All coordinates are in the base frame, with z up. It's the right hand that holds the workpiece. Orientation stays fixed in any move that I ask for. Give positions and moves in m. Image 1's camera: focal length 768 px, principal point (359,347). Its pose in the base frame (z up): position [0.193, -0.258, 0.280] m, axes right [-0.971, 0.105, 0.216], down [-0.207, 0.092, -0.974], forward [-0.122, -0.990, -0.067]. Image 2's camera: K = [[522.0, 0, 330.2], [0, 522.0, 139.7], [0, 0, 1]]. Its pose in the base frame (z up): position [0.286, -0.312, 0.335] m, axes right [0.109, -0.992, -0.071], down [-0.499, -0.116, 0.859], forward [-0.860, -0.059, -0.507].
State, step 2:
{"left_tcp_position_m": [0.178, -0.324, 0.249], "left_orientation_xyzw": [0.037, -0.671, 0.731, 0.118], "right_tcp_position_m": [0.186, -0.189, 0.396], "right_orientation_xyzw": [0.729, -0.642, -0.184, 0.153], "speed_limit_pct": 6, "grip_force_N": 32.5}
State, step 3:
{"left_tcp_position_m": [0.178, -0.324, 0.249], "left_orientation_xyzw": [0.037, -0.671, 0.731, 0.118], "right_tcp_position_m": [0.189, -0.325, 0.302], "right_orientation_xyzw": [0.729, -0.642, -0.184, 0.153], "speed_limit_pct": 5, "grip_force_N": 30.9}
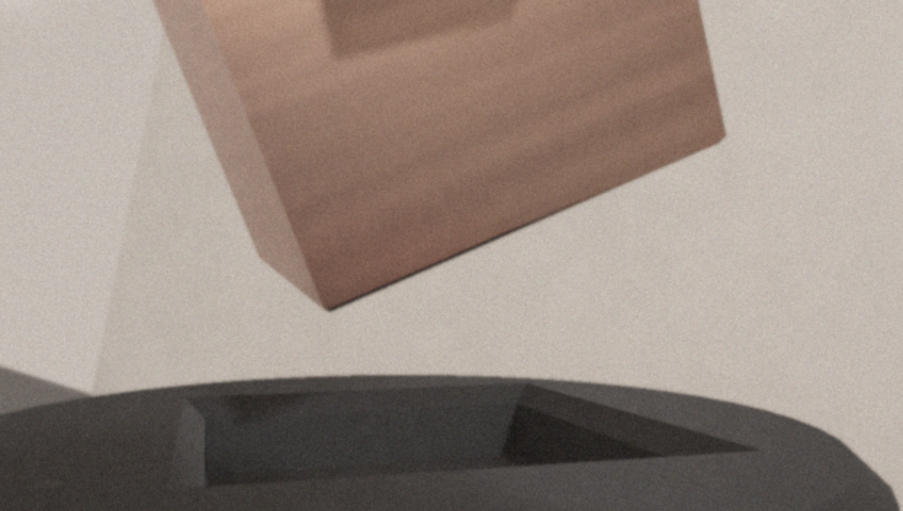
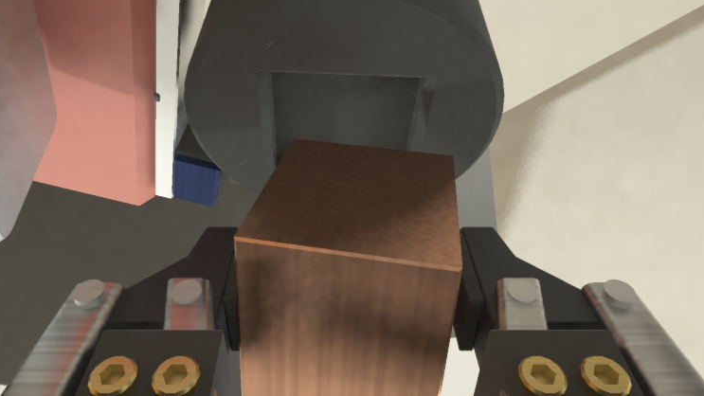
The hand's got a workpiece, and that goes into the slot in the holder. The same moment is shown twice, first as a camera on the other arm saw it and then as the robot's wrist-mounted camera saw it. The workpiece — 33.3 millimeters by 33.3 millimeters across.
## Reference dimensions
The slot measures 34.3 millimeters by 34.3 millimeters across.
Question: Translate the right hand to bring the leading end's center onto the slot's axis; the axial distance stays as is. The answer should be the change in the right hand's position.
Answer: [0.005, 0.006, -0.001]

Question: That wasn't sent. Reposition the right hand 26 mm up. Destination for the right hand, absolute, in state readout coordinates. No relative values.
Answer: [0.189, -0.325, 0.328]
